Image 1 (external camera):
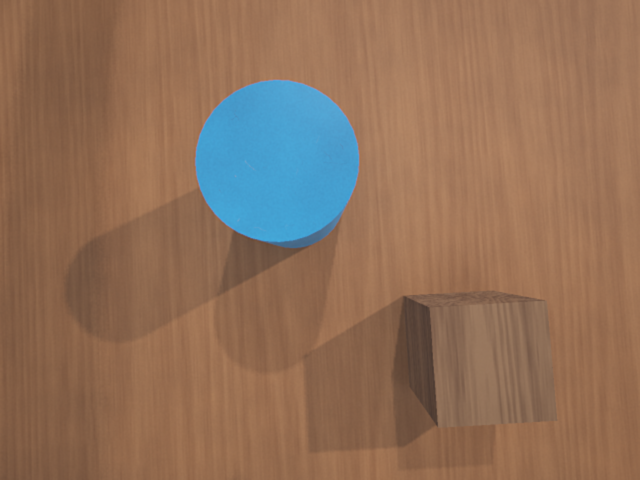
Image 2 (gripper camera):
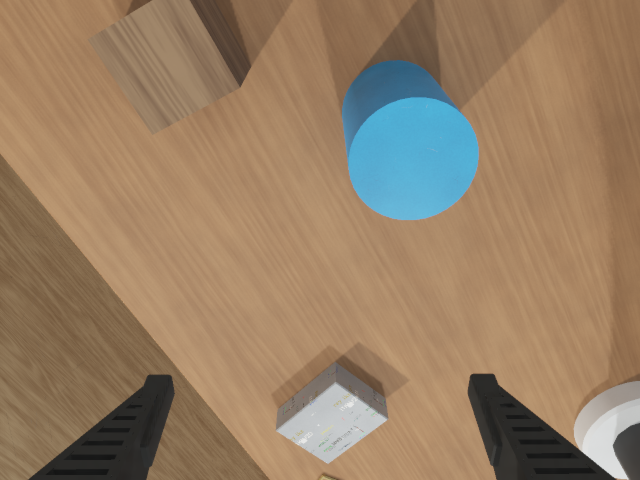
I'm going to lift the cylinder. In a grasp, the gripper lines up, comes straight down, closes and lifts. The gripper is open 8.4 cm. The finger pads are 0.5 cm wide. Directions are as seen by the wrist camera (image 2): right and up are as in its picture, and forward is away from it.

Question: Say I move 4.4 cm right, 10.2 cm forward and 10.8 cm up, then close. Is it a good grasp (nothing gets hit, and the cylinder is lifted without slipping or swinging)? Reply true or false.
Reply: false

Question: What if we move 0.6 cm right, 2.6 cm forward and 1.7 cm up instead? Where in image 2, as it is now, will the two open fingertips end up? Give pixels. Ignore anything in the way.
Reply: (211, 313) and (464, 312)

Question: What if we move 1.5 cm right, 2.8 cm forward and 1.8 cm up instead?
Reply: (240, 309) and (491, 308)
